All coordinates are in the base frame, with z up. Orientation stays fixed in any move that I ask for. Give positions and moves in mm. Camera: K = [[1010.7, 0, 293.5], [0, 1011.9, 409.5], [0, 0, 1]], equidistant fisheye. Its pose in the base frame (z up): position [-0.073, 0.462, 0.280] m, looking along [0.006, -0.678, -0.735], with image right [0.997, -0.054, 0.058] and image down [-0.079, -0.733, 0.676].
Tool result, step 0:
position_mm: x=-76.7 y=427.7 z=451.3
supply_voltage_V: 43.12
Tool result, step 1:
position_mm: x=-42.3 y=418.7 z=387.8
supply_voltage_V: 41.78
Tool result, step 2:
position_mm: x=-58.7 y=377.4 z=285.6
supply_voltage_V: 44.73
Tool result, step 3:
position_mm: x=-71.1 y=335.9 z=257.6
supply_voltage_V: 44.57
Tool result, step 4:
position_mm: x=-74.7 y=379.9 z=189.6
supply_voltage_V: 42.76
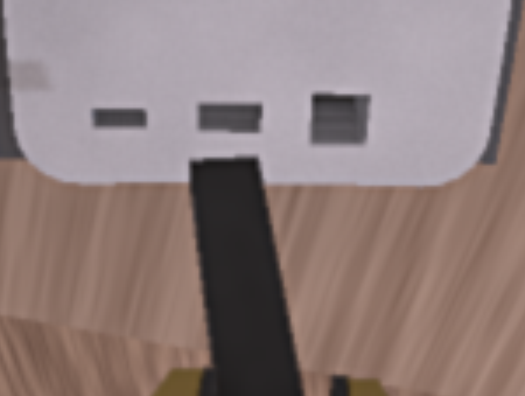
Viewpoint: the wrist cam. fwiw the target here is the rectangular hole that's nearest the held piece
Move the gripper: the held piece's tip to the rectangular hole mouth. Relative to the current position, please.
x=0.9 y=-2.4 z=-21.3
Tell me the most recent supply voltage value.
42.76 V
